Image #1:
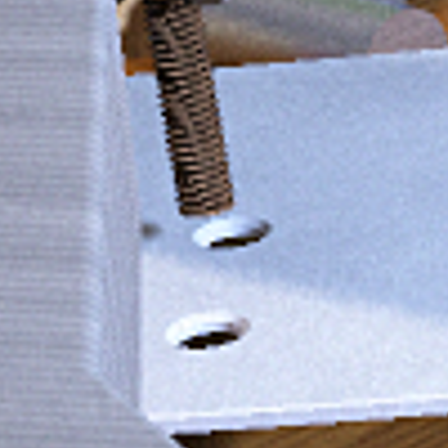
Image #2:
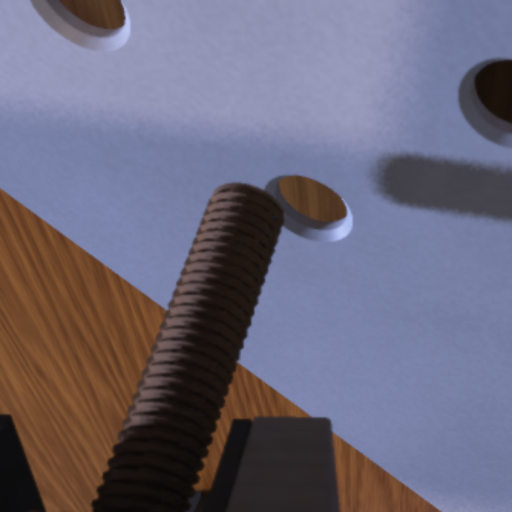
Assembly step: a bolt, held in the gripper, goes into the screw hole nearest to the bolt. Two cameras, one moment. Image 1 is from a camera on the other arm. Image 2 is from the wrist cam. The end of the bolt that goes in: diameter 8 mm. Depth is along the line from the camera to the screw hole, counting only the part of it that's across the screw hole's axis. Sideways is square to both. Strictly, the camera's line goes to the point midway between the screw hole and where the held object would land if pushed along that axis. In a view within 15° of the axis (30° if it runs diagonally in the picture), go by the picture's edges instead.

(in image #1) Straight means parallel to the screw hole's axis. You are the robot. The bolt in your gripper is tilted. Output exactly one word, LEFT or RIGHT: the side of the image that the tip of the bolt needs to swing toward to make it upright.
LEFT

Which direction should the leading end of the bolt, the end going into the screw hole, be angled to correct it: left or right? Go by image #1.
left

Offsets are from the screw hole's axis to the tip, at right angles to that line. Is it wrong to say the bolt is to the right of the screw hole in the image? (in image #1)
Yes

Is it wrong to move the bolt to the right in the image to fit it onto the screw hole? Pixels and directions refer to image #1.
No

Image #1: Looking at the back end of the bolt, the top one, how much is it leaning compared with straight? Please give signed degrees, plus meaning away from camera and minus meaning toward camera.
+7.0°

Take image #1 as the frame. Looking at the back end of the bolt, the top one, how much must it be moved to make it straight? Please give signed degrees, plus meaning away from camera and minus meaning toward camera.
-7.0°

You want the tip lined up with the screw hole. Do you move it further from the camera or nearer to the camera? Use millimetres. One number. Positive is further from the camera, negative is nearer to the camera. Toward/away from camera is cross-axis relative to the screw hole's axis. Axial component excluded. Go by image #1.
6.5

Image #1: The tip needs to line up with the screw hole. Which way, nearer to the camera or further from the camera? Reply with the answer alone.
Further
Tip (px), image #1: [207, 209]
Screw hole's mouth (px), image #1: [232, 232]
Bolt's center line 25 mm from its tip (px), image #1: [175, 26]
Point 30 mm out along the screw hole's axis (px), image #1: [202, 24]
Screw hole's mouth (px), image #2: [307, 209]
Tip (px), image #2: [248, 206]
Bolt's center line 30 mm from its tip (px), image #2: [155, 466]
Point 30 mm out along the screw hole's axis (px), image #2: [196, 432]
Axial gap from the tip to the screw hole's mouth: 6.5 mm
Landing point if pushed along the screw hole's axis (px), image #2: [271, 164]
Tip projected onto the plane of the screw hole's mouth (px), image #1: [214, 253]
